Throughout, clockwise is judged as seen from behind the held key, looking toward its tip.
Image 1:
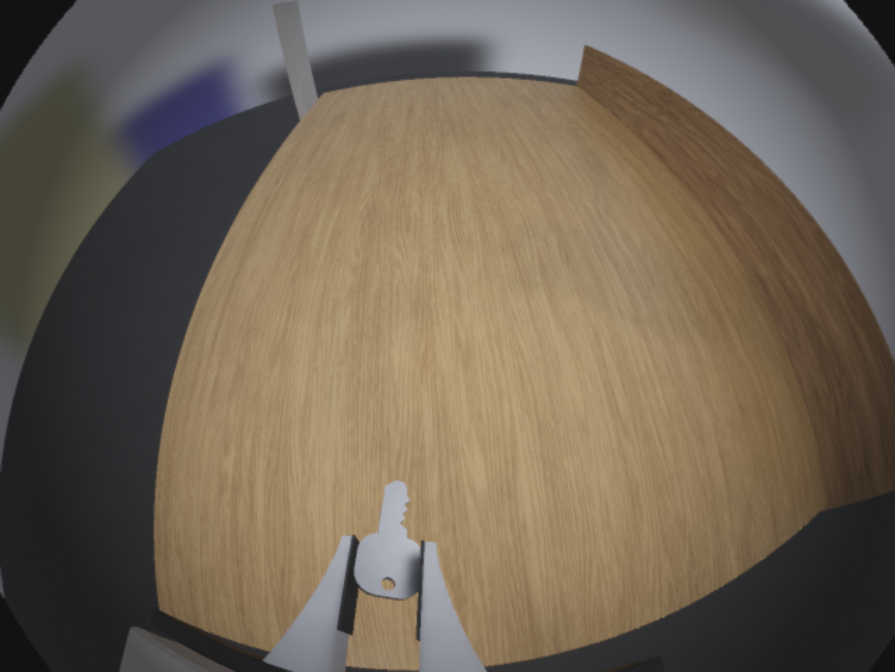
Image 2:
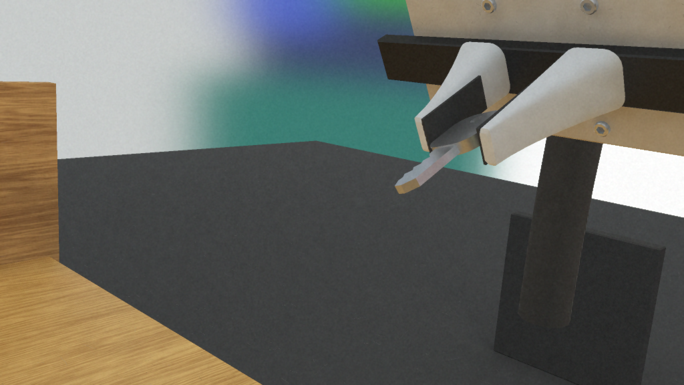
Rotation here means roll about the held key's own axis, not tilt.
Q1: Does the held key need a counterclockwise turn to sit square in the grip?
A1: Yes

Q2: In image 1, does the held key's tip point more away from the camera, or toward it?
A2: Away

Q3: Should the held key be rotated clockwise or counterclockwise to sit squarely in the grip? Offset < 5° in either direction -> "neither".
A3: Counterclockwise

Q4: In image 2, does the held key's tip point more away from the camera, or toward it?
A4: Toward
